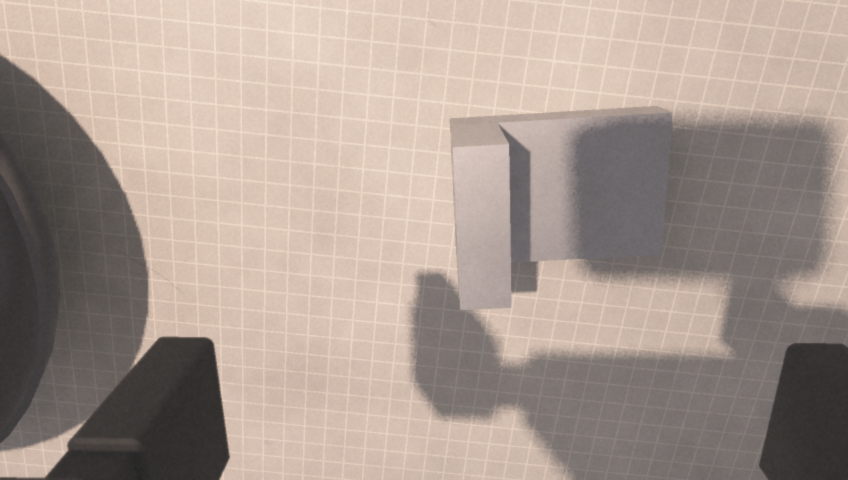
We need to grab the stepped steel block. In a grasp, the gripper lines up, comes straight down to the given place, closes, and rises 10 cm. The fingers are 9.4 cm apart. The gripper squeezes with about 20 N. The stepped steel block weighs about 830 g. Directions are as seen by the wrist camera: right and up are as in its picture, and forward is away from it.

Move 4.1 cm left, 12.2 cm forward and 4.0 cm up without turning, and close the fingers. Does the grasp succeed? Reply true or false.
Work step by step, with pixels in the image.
Open fingertips: (222, 207) and (472, 208)
Their height above the table: 2.0 cm
Way in: a finger hits the stepped steel block at (479, 275).
Answer: false

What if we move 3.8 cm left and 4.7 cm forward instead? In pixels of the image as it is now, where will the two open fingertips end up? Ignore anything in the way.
(133, 351) and (508, 355)

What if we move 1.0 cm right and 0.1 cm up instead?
(282, 397) and (830, 403)
